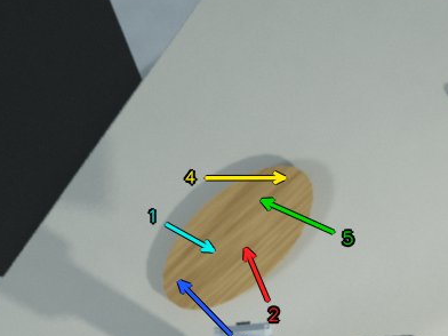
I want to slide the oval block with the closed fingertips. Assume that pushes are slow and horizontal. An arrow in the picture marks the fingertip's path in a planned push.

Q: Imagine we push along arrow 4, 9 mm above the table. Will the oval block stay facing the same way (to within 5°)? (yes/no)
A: no
